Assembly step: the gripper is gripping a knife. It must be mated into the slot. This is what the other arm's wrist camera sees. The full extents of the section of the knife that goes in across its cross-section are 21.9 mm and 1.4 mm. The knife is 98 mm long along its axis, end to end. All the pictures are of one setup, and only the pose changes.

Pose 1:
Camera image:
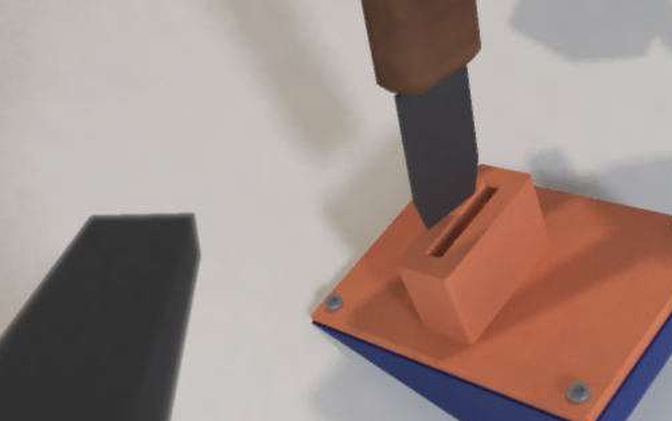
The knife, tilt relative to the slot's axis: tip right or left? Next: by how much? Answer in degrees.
Left, 10.6°
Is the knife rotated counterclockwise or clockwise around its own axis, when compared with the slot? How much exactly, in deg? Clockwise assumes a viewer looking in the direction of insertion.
Counterclockwise, 0.2°
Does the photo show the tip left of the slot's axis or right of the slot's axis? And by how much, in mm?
Left, 1.9 mm
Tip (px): (451, 211)
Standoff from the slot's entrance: 8.0 mm

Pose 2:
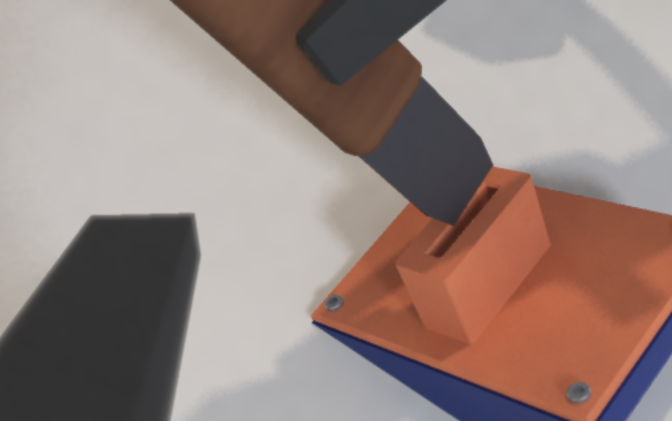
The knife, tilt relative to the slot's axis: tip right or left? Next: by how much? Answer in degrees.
Right, 20.6°
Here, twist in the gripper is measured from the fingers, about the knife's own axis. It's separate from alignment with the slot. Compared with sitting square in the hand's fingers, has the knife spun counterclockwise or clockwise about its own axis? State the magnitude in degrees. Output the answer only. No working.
Counterclockwise, 13.5°
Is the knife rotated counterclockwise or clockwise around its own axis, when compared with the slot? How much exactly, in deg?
Clockwise, 9.9°
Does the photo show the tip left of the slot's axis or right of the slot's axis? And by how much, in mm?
Right, 4.0 mm
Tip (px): (472, 195)
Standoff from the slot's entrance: 3.0 mm

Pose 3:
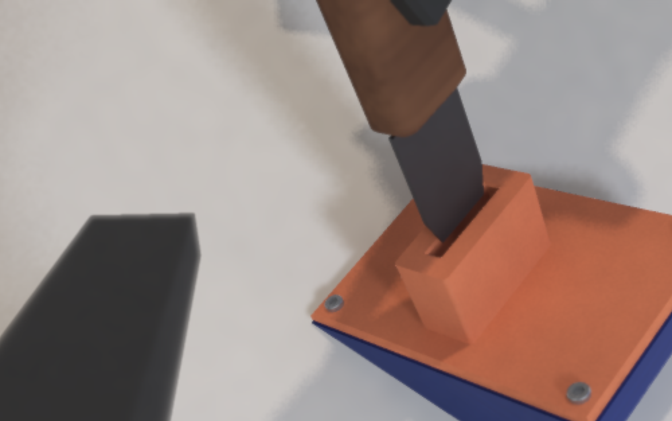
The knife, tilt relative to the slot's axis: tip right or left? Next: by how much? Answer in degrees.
0.0°
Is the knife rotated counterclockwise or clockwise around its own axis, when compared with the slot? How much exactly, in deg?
0.0°
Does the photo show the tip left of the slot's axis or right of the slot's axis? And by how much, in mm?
0.0 mm
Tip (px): (462, 217)
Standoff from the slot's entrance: 0.4 mm

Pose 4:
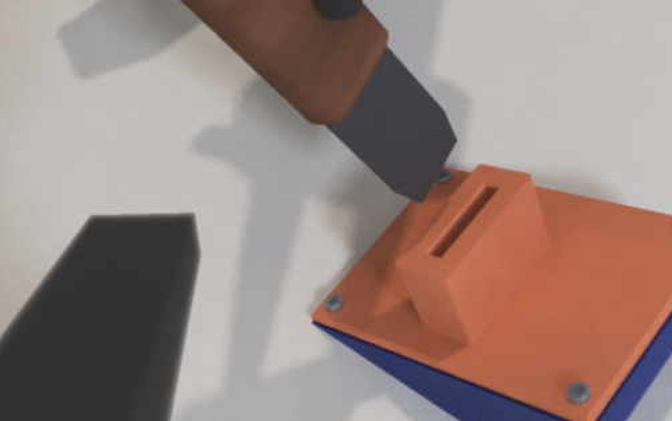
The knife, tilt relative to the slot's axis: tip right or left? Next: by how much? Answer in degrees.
Right, 18.0°
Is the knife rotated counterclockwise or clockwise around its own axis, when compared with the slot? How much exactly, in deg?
Clockwise, 1.8°
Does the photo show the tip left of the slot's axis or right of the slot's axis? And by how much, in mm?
Left, 1.4 mm
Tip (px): (439, 171)
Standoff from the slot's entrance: 12.2 mm

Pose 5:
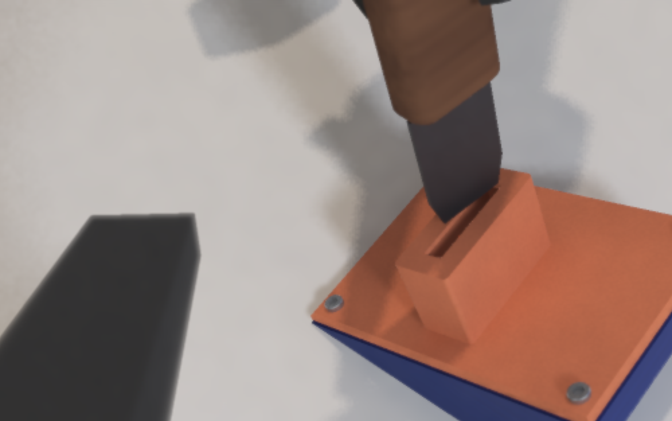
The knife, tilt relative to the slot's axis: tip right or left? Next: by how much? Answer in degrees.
Left, 5.4°
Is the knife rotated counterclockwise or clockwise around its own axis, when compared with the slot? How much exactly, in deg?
Clockwise, 14.4°
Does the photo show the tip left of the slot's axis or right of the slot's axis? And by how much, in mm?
Right, 3.0 mm
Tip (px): (470, 202)
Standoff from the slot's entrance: 0.5 mm

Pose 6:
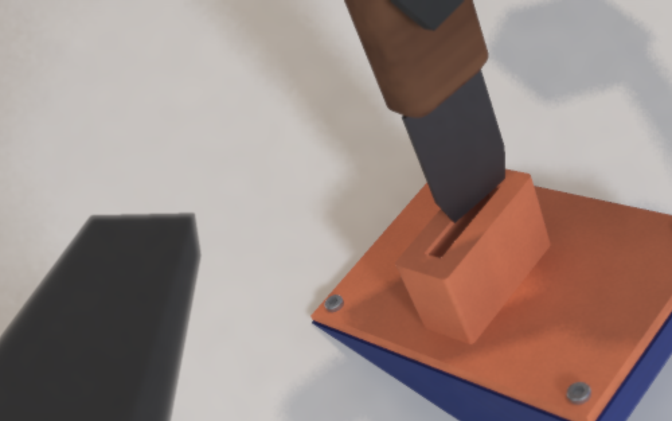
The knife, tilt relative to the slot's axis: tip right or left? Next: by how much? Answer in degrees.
0.0°
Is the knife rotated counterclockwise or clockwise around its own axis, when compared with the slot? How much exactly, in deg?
Clockwise, 11.2°
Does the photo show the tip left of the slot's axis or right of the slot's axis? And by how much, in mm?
Right, 5.0 mm
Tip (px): (479, 200)
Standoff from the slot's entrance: 0.2 mm

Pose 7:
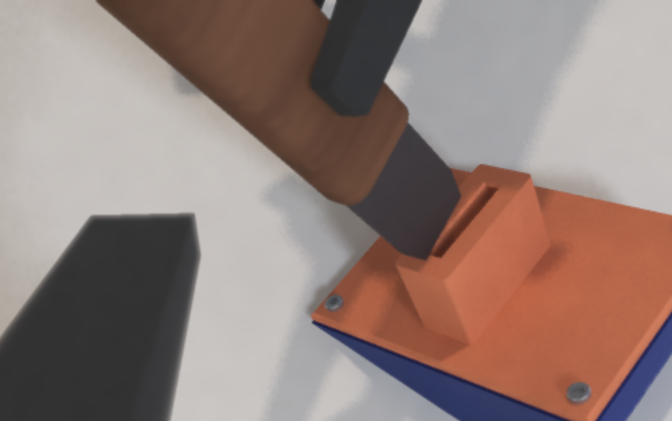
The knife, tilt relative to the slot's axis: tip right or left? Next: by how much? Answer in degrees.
Right, 14.9°
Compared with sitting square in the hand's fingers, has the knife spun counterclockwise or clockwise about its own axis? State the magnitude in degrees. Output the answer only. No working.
Clockwise, 10.7°
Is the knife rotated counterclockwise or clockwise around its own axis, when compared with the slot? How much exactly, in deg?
Clockwise, 3.0°
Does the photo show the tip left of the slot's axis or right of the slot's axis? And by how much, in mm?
Left, 5.2 mm
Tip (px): (442, 228)
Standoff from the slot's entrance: 3.7 mm

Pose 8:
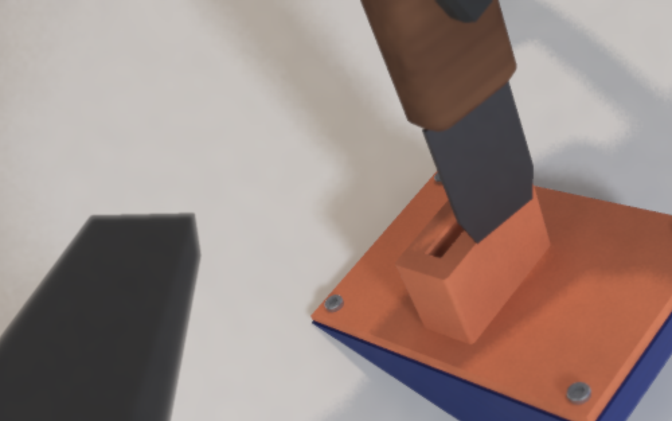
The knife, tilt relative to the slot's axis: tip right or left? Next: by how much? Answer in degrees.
Right, 0.3°
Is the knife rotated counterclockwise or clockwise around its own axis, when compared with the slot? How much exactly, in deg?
Clockwise, 13.4°
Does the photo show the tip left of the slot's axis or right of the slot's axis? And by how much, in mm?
Right, 8.8 mm
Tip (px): (504, 220)
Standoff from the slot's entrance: 3.4 mm
